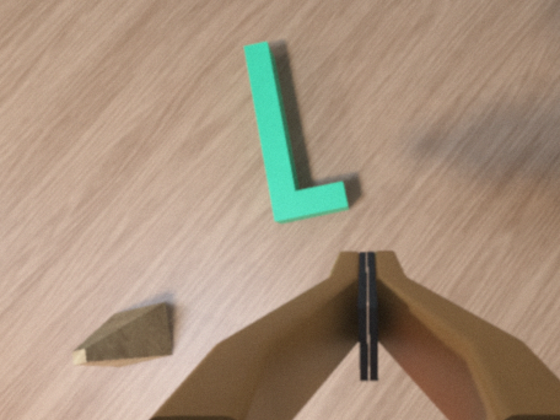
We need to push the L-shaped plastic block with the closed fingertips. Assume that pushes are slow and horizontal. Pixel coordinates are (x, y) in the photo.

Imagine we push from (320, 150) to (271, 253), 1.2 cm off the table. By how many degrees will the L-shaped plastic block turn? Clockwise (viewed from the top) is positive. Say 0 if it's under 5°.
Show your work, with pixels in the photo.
In the photo, it goes mostly down.
The center of mass is at (284, 146).
The push's line passes right of the center of mass.
Pushing down, right of the center of mass, turns it clockwise.
Answer: 31
